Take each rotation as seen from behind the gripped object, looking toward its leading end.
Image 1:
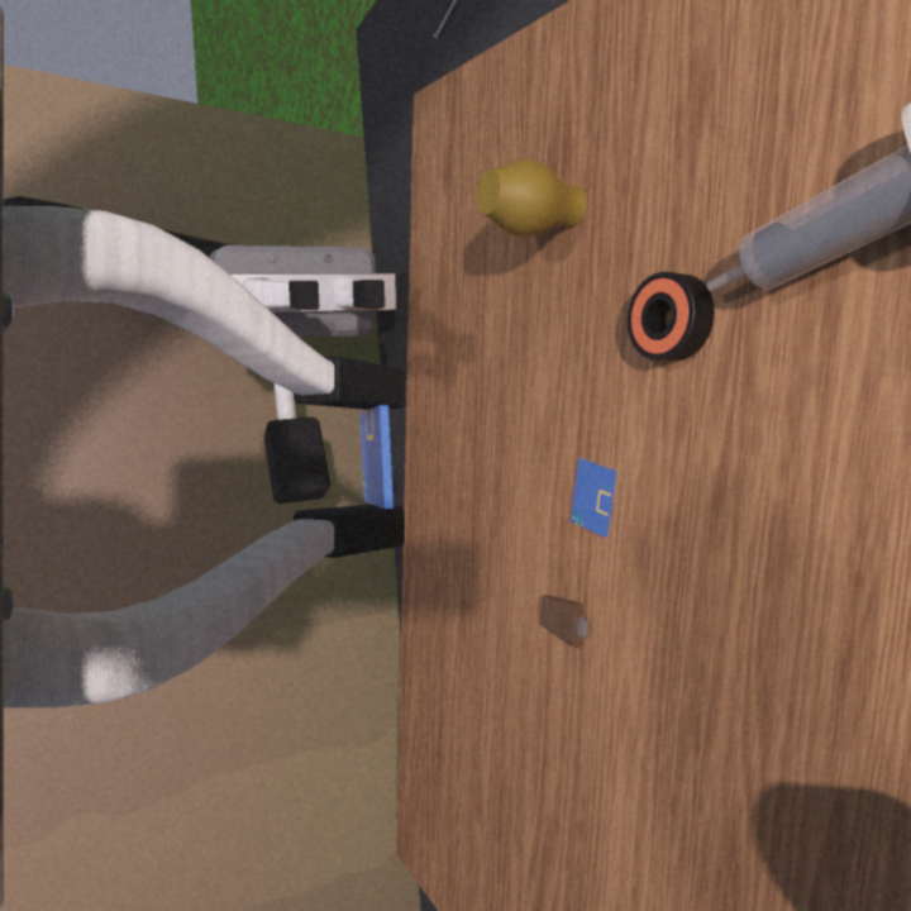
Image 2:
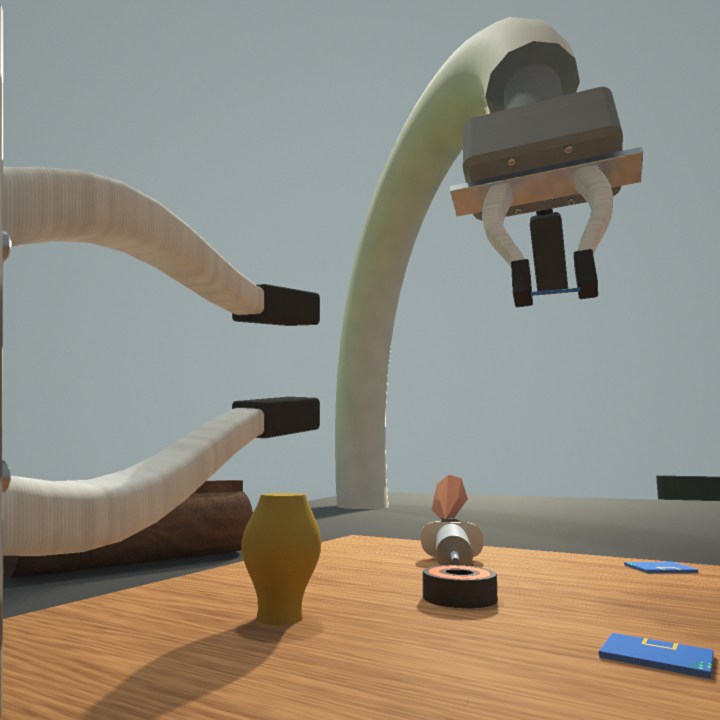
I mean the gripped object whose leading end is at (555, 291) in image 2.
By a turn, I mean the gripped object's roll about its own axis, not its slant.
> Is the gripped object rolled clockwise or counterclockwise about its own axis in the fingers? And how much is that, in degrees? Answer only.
counterclockwise, 3°
